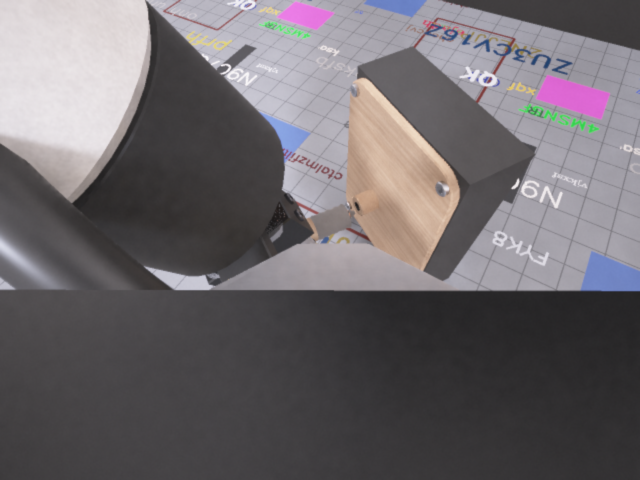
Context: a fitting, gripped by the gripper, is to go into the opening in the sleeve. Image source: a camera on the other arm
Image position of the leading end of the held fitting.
(354, 212)
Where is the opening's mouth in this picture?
(357, 206)
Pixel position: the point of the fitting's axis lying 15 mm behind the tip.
(327, 223)
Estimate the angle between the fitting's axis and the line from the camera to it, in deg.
70 deg
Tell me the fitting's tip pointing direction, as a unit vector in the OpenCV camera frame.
[0.90, -0.38, 0.22]
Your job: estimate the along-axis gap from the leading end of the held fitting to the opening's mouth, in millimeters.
1.5 mm
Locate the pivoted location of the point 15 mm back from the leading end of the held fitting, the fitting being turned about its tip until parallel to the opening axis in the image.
(328, 224)
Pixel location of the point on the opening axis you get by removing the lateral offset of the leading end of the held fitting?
(354, 207)
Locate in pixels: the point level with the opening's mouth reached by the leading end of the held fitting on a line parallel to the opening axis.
(356, 211)
